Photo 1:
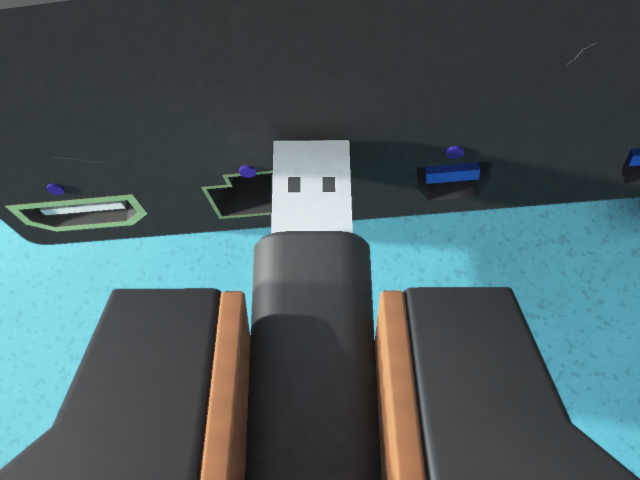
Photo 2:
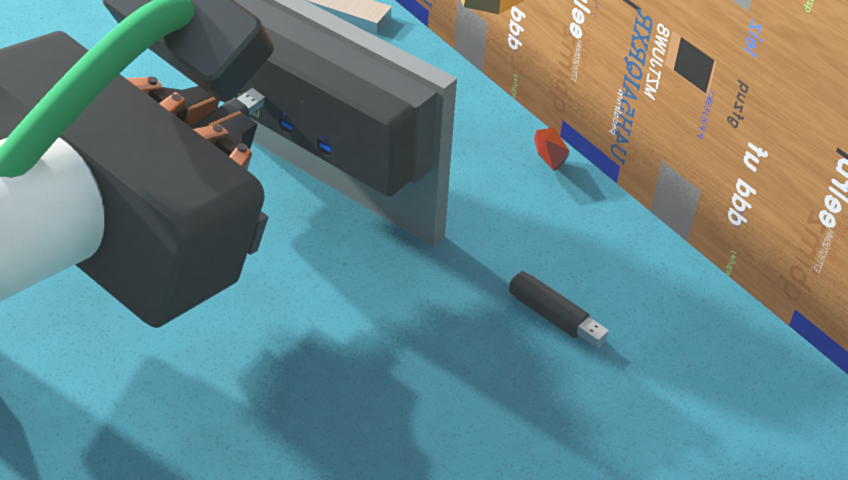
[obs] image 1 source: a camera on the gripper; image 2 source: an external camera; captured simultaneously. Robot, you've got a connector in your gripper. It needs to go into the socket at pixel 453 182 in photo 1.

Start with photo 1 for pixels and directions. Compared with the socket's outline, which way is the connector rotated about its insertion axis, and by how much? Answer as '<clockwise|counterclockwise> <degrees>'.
clockwise 9.0

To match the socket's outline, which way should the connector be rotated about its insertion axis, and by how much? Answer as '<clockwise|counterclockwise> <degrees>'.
counterclockwise 9.0

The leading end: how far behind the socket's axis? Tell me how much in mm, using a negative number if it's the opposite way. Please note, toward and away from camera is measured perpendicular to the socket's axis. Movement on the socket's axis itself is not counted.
-9.4

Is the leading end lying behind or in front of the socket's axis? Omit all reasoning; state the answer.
In front

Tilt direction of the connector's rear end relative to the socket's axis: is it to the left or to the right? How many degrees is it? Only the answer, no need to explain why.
0.0°

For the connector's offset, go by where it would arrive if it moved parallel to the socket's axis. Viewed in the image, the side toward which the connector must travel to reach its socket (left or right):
Right

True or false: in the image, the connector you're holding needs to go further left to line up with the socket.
False

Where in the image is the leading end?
[311, 158]

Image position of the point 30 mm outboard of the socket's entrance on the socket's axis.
[483, 434]

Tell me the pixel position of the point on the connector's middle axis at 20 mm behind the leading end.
[312, 329]

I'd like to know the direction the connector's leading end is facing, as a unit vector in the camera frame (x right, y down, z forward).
[-0.01, -0.89, 0.45]

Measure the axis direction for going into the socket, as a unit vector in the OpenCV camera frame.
[-0.01, -0.89, 0.45]

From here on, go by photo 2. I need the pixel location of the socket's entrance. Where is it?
[285, 126]

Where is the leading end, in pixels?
[258, 97]

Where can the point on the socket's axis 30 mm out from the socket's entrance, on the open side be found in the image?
[241, 158]

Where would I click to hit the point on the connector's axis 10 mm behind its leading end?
[243, 107]

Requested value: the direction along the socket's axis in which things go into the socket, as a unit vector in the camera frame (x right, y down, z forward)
[0.62, -0.54, 0.58]

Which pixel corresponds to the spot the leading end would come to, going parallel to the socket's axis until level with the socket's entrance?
[260, 96]

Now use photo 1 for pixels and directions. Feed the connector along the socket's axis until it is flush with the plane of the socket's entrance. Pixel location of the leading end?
[311, 148]
